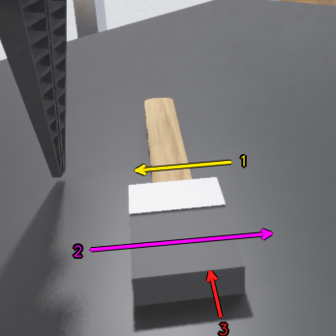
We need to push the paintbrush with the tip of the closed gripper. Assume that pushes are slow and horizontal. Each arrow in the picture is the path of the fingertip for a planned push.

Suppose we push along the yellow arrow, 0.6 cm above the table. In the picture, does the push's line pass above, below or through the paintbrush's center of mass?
Above it

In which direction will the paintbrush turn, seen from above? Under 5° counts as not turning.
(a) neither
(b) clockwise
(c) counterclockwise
c
